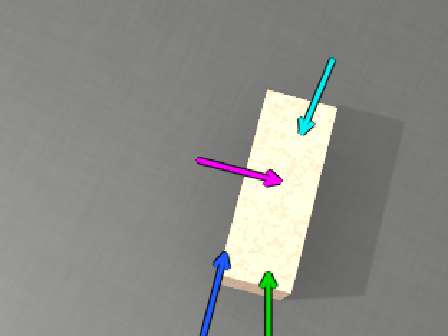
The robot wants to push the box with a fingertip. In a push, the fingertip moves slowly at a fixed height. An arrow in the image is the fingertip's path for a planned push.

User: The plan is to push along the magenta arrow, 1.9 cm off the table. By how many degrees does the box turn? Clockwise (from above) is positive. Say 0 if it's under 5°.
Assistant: 30
